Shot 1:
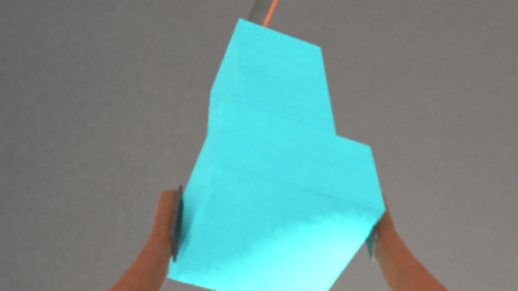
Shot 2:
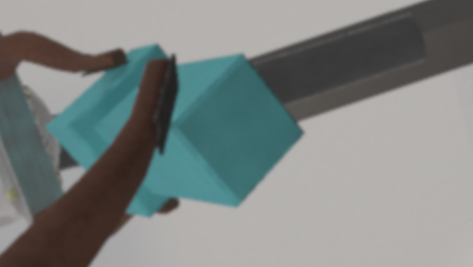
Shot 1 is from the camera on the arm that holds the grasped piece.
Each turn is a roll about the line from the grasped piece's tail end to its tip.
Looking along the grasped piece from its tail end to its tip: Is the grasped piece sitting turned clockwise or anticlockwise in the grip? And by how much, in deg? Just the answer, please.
21 deg clockwise

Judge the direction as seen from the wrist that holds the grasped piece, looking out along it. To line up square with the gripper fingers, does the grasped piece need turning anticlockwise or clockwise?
Anticlockwise

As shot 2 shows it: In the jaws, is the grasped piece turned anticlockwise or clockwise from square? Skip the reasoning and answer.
Anticlockwise

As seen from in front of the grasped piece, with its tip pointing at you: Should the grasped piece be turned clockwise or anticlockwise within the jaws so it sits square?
Clockwise

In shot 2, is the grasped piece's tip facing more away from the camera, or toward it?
Toward
